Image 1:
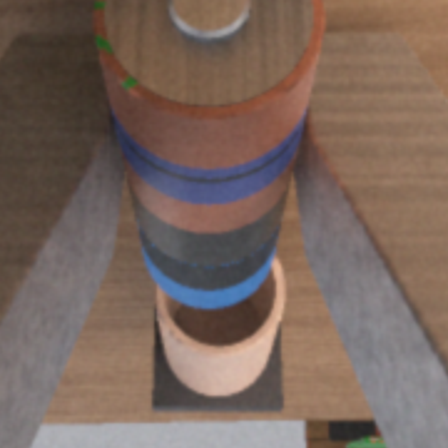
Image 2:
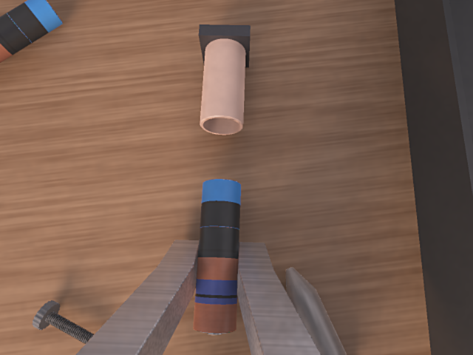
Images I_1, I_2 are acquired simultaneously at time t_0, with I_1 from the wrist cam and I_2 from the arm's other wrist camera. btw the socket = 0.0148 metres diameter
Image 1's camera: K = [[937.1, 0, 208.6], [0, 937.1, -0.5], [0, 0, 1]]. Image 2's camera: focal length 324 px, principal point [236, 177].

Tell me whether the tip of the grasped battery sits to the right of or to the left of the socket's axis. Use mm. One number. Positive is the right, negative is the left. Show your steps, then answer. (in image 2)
Tip at [221, 183], socket at [221, 126]
Gap along the axis ≈ 23.8 mm
Pushed straight in, it lands at [224, 125]
Its miss has a component of 3.3 px to the right
Scale that way ≈ 2.53 px/mm
Offset = 3.3 / 2.53 = 1.3 mm
=> 1.3
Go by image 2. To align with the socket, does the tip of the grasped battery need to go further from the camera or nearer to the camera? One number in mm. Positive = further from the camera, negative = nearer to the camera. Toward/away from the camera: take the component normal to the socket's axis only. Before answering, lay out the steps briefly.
Image 2: tip at [221, 183], socket at [221, 126]
Image 1: tip at [209, 241], socket at [219, 287]
Let g be the gap along the axis, d the offset away from image 2's camera, and s the offset to the right in image 2
s ≈ 1.3 mm
In image 2 it looks 21.1 mm out along the axis: 0.9 g + 0.43 d = 21.1
In image 1 it looks 4.7 mm out along the axis: 0.23 g + 0.97 d + 0.03 s = 4.7
Solving: g = 23.9 mm, d = -0.9 mm
=> 0.9
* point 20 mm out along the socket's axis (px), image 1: [221, 243]
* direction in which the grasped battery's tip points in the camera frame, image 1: [0.00, 0.51, 0.86]
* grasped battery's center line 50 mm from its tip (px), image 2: [214, 329]
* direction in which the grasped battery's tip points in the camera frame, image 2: [0.04, -0.96, 0.28]
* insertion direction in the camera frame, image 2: [0.04, -0.96, 0.28]
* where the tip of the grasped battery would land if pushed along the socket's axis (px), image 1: [209, 293]
